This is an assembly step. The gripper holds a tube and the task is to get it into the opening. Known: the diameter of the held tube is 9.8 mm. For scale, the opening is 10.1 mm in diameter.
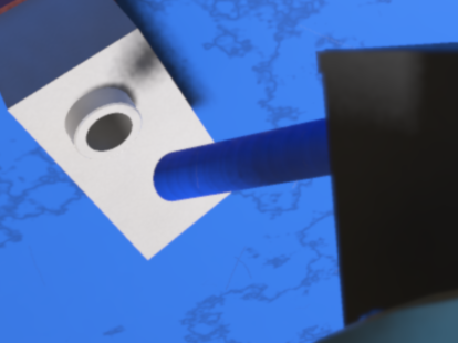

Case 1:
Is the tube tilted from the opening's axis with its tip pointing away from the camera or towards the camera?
away
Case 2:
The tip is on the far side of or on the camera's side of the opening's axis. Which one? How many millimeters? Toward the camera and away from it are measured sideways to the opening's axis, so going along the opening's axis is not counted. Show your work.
Tip at (174, 176), opening at (109, 132)
Gap along the axis ≈ 27.6 mm
Pushed straight in, it lands at (127, 109)
Its miss has a component of 9.4 px towards the camera
Scale that way ≈ 3.39 px/mm
Offset = 9.4 / 3.39 = 2.8 mm
Answer: 2.8 mm to the camera's side
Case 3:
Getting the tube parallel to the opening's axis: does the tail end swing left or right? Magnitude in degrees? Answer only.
31° left
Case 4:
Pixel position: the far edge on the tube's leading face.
(189, 190)
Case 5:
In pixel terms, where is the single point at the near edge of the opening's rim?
(99, 117)
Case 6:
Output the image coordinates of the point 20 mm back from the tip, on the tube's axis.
(241, 163)
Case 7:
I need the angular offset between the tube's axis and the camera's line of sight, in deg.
36
